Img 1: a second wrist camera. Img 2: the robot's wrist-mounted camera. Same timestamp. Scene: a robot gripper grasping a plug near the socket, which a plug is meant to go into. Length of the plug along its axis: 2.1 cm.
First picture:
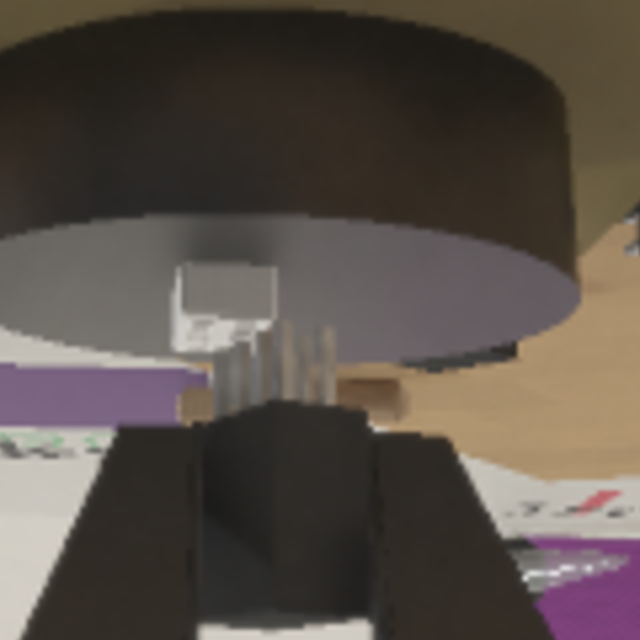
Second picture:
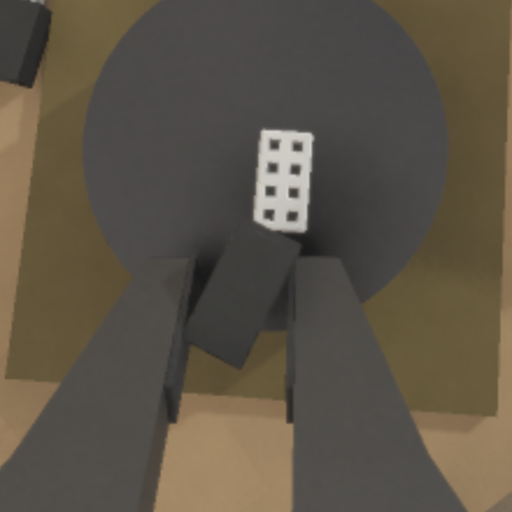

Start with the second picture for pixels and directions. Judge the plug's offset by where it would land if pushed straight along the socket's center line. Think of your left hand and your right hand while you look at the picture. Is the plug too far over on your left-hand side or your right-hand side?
It's too far over on the left-hand side.
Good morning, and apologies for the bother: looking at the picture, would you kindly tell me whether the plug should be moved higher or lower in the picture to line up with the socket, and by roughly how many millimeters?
Higher, by 13.8 mm
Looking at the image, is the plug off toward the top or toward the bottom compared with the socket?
It's off toward the bottom of the image.
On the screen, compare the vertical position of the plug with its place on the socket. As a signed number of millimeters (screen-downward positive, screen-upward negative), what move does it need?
-13.8 mm
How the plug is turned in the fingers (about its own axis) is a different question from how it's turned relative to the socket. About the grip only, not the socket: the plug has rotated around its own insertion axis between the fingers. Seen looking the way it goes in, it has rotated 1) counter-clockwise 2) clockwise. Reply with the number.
2
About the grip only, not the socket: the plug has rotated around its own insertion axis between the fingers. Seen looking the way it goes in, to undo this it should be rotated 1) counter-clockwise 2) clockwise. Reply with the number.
1
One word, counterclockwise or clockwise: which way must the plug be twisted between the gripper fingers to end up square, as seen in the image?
counterclockwise
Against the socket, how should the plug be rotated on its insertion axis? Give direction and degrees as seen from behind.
Anticlockwise 23°
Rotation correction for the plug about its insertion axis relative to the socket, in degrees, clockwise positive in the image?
-23
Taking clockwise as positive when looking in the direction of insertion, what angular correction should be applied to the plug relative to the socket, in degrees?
-23°
